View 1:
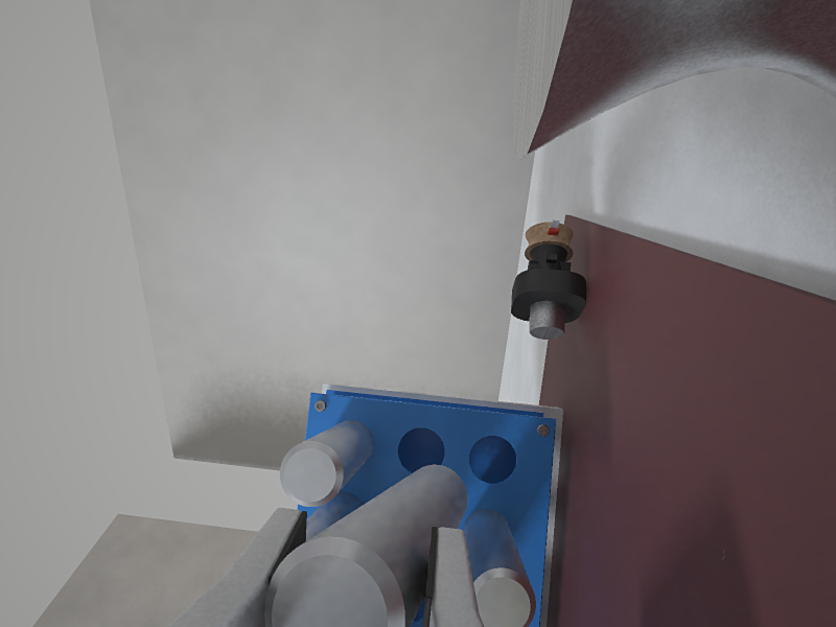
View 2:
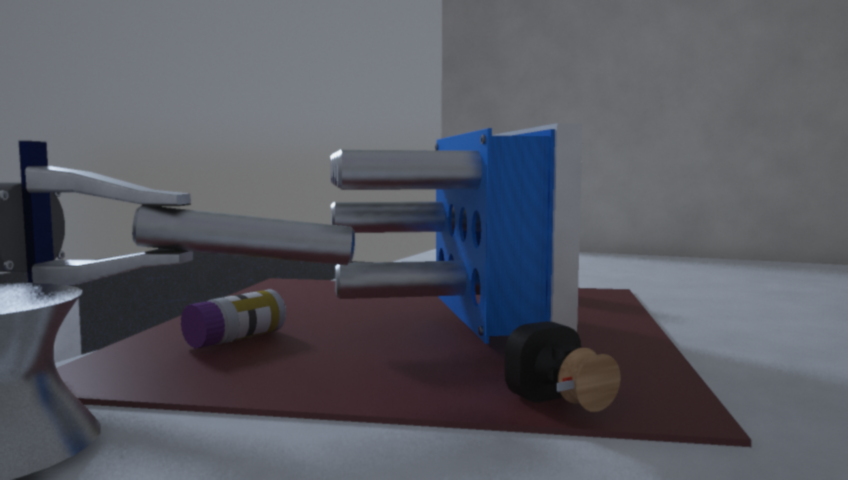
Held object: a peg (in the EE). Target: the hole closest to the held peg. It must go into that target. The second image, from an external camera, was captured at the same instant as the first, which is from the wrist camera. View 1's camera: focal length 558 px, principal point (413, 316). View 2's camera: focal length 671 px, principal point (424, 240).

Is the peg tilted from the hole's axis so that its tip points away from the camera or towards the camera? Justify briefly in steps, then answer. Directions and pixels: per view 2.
If it were straight, the peg would be seen about 86° from end-on
It's seen about 82° from end-on
Its rear end leans 86 - 82 = 4° towards the camera, so its tip points away from the camera
Answer: Away
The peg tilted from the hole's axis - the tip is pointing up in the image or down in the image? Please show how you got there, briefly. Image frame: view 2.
Tip at (352, 246)
50 mm back along its center line: (256, 236)
If it were straight, that would be at (255, 248)
The difference has a component of 11.1 px up in the image
At about 1.94 px/mm, that's 11.1 / 1.94 = 5.7 mm
Its rear end leans asin(5.7 / 50) = 7° that way, so its tip points down in the image
Answer: Down
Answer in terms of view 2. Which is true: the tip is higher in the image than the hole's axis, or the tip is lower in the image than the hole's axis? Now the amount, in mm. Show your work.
Tip at (352, 246), hole at (476, 229)
Gap along the axis ≈ 66.6 mm
Pushed straight in, it lands at (474, 244)
Its miss has a component of 15.1 px down in the image
Scale that way ≈ 1.83 px/mm
Offset = 15.1 / 1.83 = 8.3 mm
Answer: Lower, 8.3 mm
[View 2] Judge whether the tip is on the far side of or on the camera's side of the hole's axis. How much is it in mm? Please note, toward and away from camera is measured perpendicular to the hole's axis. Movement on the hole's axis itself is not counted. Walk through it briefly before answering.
Tip at (352, 246), hole at (476, 229)
Gap along the axis ≈ 66.6 mm
Pushed straight in, it lands at (474, 244)
Its miss has a component of 2.1 px away from the camera
Scale that way ≈ 0.45 px/mm
Offset = 2.1 / 0.45 = 4.7 mm
Answer: Far side, 4.7 mm
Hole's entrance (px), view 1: (421, 451)
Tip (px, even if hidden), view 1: (436, 496)
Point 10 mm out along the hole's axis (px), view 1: (420, 455)
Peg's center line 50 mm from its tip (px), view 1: (407, 529)
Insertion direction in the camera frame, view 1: [0.06, 0.09, 0.99]
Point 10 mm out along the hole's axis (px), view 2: (458, 229)
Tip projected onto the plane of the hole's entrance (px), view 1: (439, 462)
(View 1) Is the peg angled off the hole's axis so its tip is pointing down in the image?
Yes
